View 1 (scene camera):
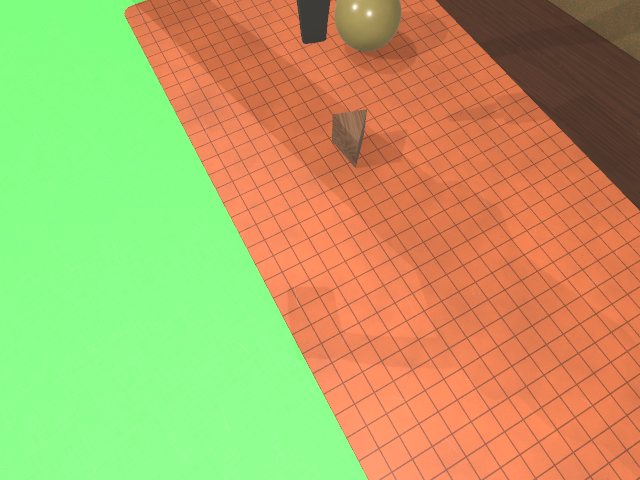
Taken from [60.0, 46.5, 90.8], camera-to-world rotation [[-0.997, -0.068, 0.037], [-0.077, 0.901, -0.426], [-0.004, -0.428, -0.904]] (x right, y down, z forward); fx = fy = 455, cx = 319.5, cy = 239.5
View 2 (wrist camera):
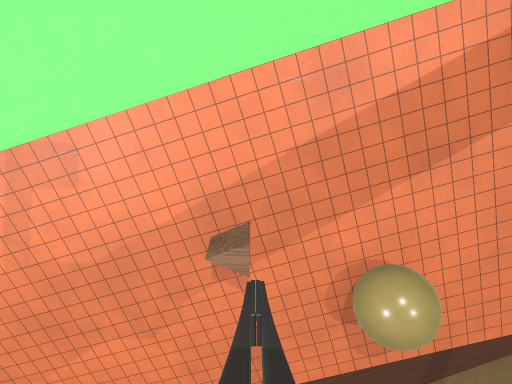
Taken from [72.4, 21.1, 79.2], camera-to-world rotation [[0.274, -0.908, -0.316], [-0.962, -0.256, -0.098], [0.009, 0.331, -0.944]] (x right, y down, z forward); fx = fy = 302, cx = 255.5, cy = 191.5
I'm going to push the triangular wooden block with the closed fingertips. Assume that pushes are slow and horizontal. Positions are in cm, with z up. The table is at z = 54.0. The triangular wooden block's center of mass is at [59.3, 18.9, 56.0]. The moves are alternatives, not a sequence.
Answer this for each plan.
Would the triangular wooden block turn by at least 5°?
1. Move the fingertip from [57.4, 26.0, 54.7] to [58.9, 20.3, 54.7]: No
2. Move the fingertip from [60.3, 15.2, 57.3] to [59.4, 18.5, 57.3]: No
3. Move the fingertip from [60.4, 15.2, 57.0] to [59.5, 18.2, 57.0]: No
